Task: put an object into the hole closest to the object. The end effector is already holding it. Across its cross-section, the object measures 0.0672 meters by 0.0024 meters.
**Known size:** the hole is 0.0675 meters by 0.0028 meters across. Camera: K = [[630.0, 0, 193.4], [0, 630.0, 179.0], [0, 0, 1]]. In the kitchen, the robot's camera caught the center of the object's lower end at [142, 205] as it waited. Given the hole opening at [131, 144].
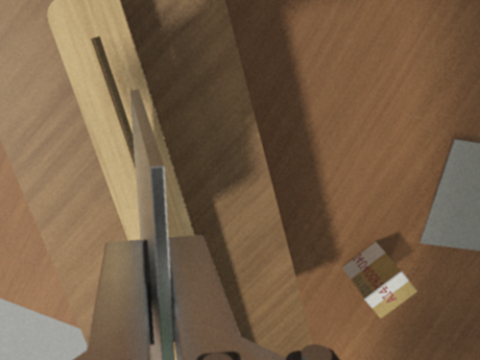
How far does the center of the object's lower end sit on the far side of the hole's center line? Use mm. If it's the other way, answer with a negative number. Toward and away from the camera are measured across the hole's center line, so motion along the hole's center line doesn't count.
13

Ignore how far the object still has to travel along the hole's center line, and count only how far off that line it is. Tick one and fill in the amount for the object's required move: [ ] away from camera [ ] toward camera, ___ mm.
Toward camera, 13 mm

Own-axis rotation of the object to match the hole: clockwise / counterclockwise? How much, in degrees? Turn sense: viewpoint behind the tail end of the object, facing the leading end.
Counterclockwise, 14 deg

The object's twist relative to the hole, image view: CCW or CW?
CW

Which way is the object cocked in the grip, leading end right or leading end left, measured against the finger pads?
Left

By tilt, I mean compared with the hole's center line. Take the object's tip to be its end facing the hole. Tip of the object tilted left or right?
Left

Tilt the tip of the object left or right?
Right

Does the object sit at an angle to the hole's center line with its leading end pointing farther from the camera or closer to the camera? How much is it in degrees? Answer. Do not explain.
Farther, 1 deg

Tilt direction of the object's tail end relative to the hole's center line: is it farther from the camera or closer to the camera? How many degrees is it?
Closer, 1 deg
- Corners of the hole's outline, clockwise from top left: [90, 39], [100, 36], [167, 236], [159, 239]
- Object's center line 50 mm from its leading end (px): [158, 292]
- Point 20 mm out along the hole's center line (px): [133, 165]
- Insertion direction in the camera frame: [-0.12, -0.35, 0.93]
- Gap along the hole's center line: 19 mm
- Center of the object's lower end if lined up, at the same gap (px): [133, 164]
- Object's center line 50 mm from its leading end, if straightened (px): [152, 296]
